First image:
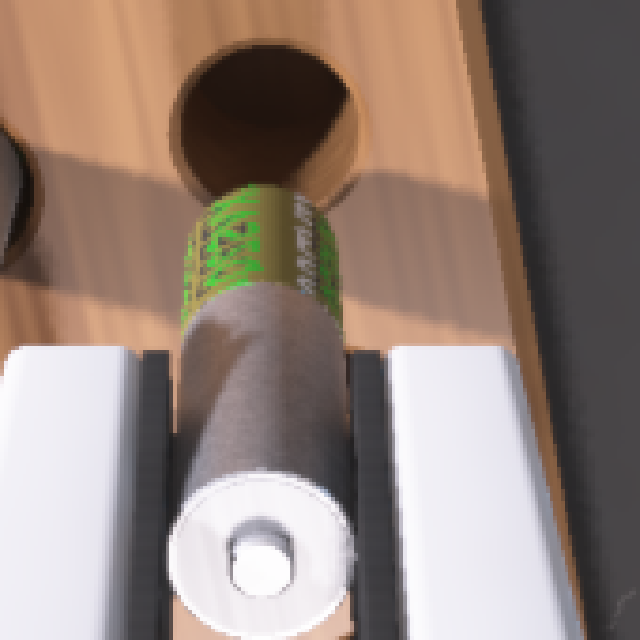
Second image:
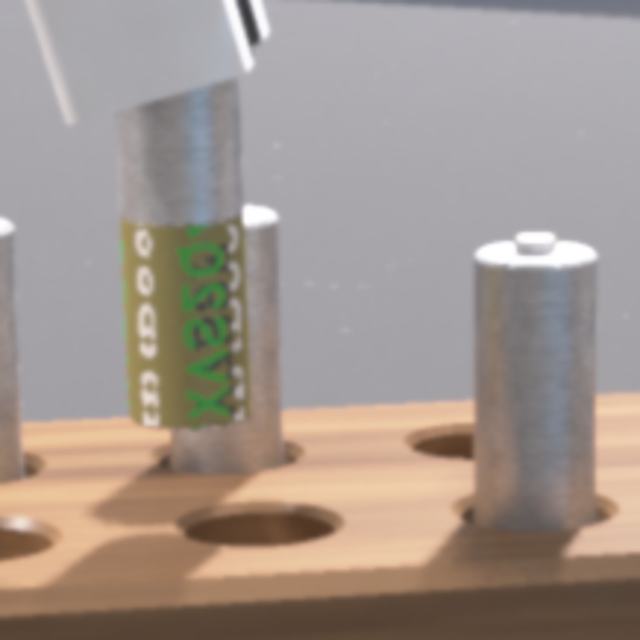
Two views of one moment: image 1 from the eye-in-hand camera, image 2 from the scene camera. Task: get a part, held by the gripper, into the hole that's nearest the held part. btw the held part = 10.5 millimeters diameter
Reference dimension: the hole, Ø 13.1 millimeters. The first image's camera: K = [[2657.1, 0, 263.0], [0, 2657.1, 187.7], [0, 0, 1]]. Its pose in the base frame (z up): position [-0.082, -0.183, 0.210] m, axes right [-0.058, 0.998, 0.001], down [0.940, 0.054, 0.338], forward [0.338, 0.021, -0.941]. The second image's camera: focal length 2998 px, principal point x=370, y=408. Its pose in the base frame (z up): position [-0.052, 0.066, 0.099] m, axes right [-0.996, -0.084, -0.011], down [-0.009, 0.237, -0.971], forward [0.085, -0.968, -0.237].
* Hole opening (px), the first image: x=270, y=134
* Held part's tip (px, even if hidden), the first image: x=262, y=254
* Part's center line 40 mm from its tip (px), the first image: x=261, y=524
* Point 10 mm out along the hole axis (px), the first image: x=270, y=180
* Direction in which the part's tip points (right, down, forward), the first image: [0.00, -0.35, 0.94]
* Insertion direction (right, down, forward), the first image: [0.00, -0.34, 0.94]
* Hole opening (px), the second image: x=259, y=523
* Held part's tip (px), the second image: x=190, y=417
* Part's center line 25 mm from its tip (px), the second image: x=178, y=126
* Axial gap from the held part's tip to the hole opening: 9.2 mm
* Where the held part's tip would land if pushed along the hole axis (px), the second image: x=193, y=522
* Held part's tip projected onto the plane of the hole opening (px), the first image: x=262, y=208
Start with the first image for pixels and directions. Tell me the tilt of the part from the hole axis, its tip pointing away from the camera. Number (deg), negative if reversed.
-0.8
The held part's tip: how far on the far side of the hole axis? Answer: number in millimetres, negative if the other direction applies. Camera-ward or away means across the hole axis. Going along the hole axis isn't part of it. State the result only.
5.7
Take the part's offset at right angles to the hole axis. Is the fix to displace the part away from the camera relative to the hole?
No
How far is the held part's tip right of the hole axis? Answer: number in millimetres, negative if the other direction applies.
-0.6
